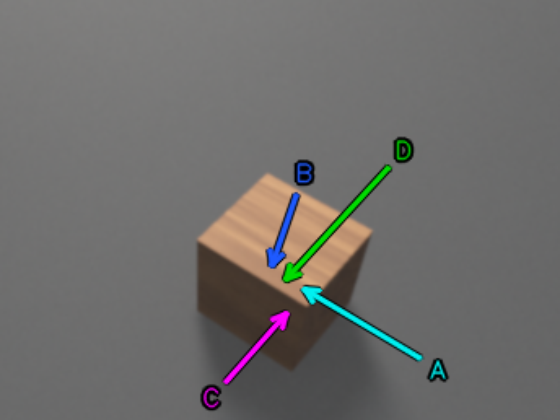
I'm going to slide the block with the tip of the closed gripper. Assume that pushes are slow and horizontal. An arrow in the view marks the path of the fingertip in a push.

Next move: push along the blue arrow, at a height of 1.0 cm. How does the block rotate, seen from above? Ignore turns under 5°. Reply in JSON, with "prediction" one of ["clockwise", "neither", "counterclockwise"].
{"prediction": "counterclockwise"}
